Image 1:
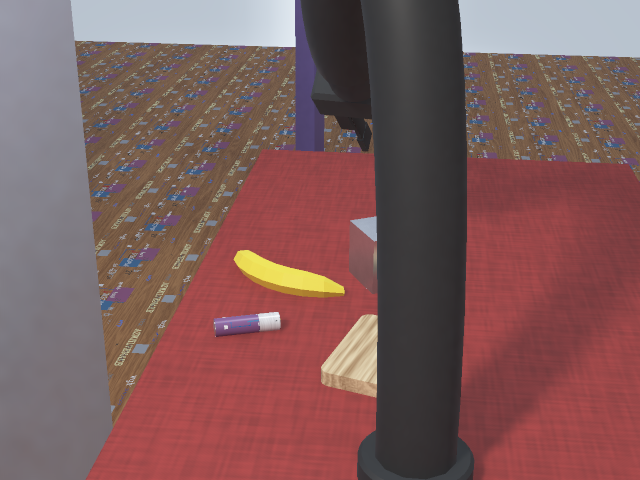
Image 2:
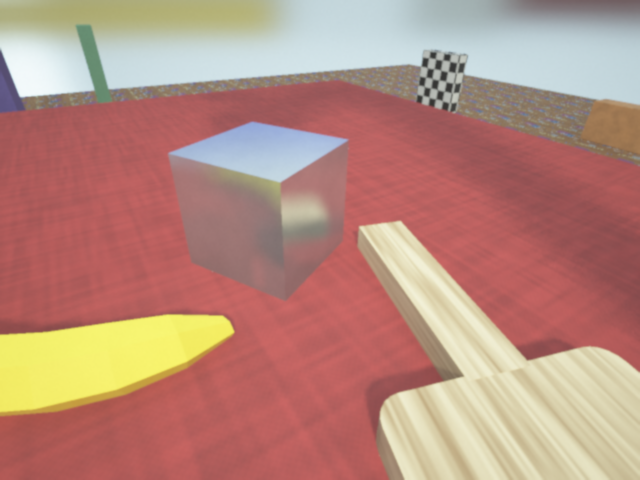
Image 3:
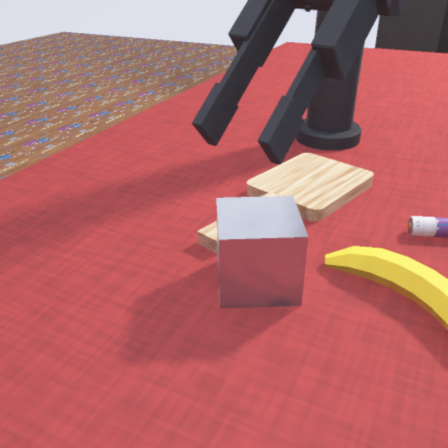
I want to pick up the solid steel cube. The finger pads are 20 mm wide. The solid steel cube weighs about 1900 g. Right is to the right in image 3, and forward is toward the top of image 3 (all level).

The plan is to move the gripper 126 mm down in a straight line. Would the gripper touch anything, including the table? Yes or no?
Yes
